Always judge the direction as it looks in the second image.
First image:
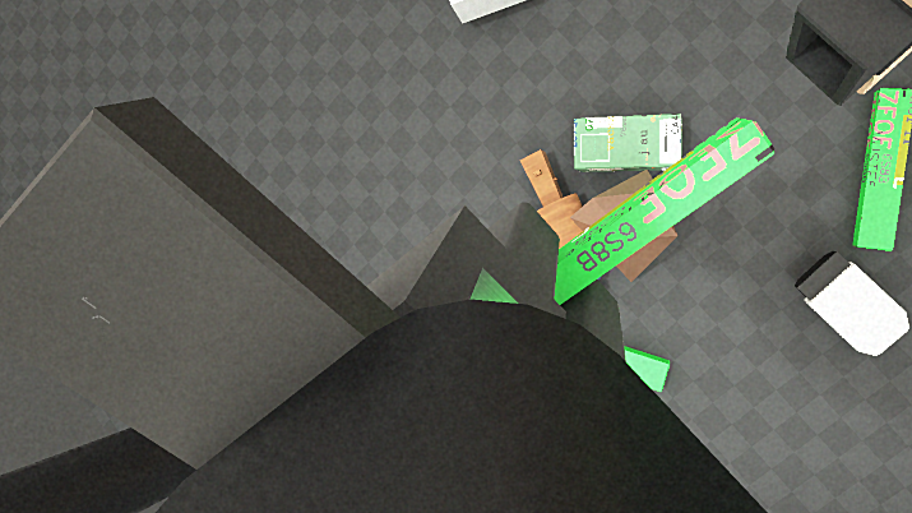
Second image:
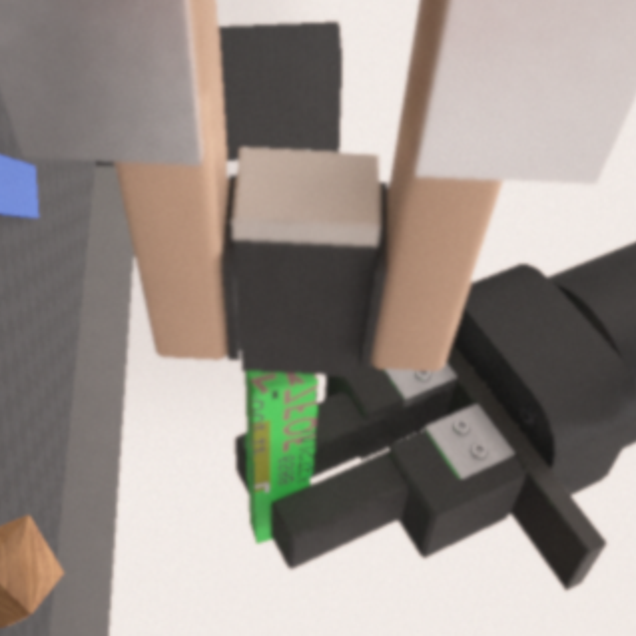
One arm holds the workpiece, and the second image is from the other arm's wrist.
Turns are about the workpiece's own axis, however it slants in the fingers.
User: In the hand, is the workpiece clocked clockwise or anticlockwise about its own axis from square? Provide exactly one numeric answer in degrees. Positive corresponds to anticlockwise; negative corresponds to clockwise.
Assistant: -9.3
